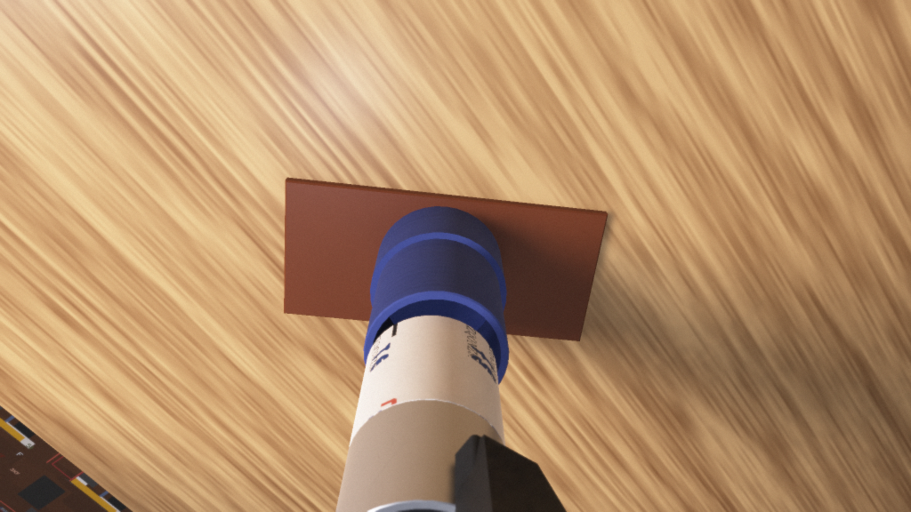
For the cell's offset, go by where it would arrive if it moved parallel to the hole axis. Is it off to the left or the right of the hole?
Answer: left
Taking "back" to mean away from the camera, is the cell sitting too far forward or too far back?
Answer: too far back
